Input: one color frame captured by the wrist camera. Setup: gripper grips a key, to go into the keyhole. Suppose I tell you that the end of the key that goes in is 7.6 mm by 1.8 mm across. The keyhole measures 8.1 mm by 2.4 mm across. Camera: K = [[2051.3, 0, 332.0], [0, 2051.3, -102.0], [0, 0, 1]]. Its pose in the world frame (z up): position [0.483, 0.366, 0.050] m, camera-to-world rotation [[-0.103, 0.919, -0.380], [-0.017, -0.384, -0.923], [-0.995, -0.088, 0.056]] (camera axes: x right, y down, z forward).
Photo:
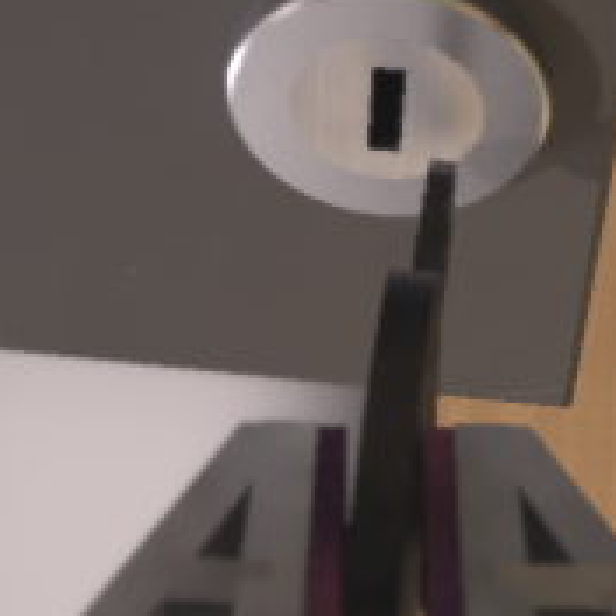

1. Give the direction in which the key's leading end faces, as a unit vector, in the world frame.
[-0.81, -0.58, -0.04]
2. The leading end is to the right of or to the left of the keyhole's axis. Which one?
Right
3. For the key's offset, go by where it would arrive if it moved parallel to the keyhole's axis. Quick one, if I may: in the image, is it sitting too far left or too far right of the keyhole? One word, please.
right
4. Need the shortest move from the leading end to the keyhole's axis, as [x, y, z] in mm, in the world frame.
[-1.7, 3.1, 4.3]
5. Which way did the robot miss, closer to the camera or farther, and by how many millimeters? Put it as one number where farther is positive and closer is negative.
+3.5 mm
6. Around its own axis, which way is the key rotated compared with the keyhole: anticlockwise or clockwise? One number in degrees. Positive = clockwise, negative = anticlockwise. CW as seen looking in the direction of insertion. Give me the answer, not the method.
-3
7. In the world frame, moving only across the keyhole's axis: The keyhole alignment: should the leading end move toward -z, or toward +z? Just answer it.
+z
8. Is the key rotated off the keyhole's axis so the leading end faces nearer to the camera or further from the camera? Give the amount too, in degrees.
7° further
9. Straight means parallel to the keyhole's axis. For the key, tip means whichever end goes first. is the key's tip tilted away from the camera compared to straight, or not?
yes
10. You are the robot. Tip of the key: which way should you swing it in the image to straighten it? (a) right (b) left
b
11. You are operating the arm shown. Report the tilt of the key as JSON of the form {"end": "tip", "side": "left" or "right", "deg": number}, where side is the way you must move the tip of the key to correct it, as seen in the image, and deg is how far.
{"end": "tip", "side": "left", "deg": 2}
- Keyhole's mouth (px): (386, 109)
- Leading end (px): (443, 173)
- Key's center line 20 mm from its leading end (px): (414, 381)
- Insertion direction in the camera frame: [0.10, -0.63, 0.77]
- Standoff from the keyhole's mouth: 0.21 cm
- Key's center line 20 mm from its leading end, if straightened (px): (424, 411)
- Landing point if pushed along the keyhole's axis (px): (445, 151)
